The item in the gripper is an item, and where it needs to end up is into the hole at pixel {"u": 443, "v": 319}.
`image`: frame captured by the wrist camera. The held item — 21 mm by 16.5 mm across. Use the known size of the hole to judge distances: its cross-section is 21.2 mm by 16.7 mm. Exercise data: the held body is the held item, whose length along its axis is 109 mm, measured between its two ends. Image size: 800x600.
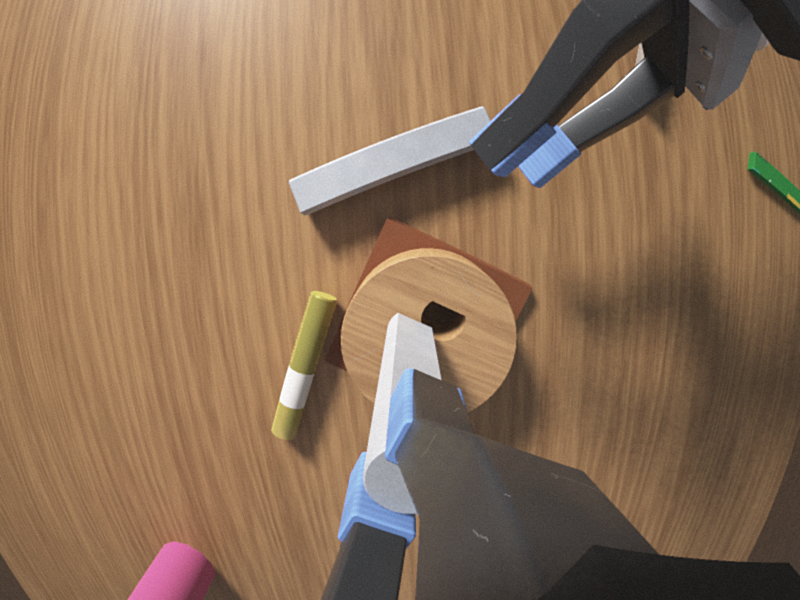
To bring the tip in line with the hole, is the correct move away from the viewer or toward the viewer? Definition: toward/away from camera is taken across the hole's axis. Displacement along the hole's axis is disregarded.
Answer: Toward
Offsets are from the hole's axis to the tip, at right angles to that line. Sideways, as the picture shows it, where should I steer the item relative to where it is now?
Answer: Further right
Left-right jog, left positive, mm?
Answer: -16.4 mm
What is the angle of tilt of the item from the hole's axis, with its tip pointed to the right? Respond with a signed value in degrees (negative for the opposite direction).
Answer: 0
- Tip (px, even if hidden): [409, 331]
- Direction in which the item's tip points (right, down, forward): [0.02, -0.23, 0.97]
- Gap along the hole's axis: 2.6 mm
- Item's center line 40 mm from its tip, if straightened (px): [409, 363]
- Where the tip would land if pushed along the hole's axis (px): [409, 329]
